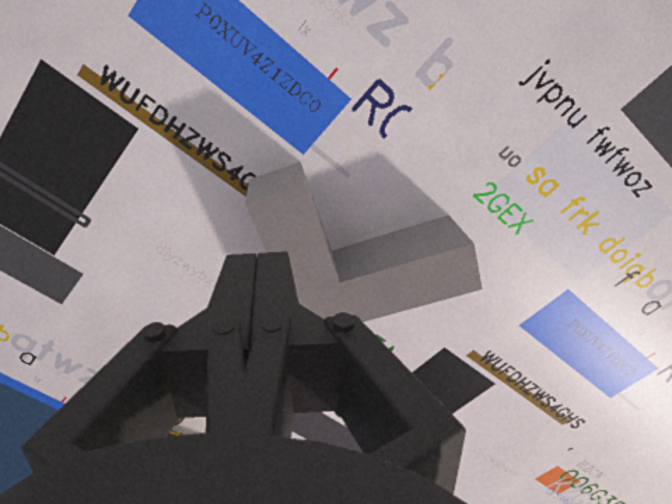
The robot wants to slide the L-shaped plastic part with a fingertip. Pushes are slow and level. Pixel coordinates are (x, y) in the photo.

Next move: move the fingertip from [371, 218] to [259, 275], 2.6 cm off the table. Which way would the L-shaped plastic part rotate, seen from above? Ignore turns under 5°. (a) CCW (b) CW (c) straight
a
